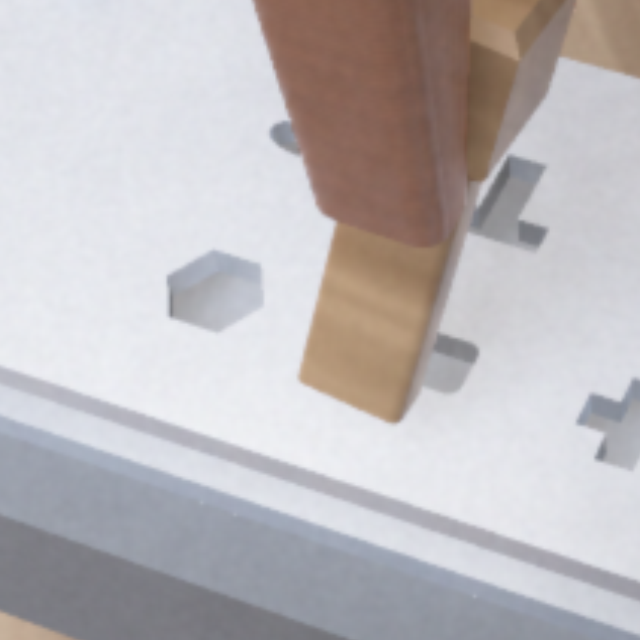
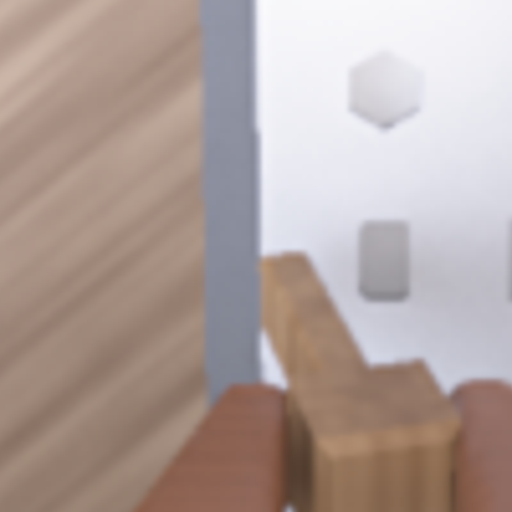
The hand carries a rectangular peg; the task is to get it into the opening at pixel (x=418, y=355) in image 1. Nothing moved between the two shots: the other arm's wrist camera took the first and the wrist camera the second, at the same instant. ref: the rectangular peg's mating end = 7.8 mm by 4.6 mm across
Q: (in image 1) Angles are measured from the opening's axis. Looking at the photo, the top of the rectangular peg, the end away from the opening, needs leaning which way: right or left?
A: left
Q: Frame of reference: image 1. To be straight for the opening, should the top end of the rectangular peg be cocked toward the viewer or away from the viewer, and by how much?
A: Toward the viewer, 8.2°
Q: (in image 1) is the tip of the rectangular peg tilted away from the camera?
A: no
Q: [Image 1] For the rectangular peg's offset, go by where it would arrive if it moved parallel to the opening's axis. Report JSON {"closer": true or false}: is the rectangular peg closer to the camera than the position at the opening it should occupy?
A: {"closer": true}
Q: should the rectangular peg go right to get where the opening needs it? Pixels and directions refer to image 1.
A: yes
